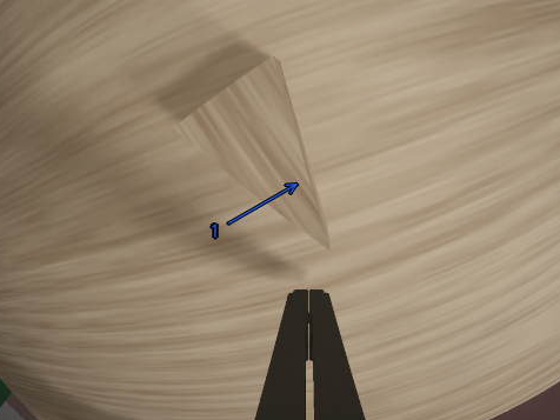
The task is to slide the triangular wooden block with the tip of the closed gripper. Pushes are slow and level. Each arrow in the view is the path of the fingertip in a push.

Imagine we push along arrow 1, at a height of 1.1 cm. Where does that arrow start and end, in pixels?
From (228, 223) to (296, 184)

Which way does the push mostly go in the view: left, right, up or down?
right

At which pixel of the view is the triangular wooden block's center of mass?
(263, 142)

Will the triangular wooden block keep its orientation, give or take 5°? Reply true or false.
false
